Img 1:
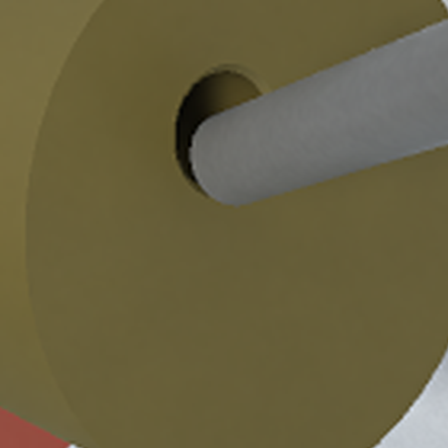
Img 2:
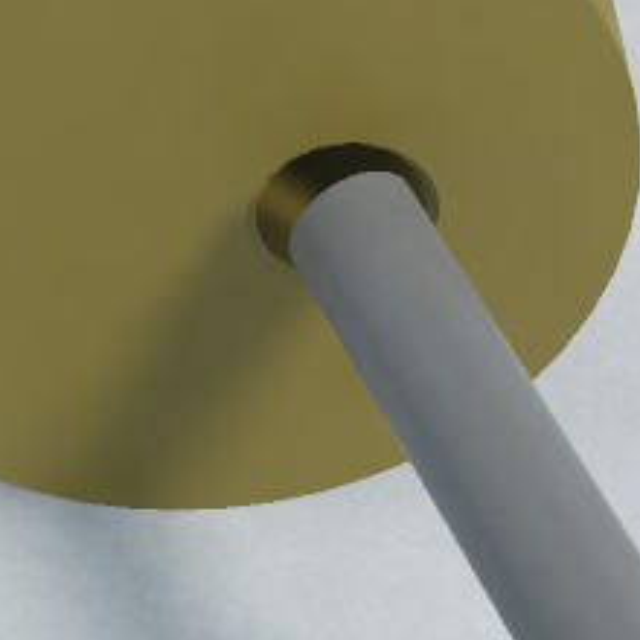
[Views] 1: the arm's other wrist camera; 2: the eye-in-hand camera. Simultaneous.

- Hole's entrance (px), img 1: [227, 131]
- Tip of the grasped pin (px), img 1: [232, 158]
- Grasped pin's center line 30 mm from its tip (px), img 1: [428, 89]
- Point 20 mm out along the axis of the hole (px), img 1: [385, 164]
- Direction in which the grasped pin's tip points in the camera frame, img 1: [-0.36, 0.32, 0.88]
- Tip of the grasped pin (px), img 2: [350, 223]
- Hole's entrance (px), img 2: [341, 219]
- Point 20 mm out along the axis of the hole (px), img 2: [367, 461]
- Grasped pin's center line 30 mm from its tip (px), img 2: [582, 607]
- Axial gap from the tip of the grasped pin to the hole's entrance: 4 mm
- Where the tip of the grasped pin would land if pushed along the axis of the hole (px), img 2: [346, 182]
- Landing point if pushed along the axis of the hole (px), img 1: [206, 153]
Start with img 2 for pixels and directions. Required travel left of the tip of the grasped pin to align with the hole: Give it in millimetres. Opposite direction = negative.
1
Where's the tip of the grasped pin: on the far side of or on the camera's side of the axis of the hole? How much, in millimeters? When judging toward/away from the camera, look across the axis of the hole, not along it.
Camera's side, 3 mm
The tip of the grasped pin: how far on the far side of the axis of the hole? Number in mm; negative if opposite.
-3
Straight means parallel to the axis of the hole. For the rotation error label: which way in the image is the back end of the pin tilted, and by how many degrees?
Right, 20°
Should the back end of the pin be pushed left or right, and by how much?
Left, 20°
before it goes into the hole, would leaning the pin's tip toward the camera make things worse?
yes
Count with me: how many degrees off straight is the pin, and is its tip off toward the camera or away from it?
7 degrees, toward the camera.
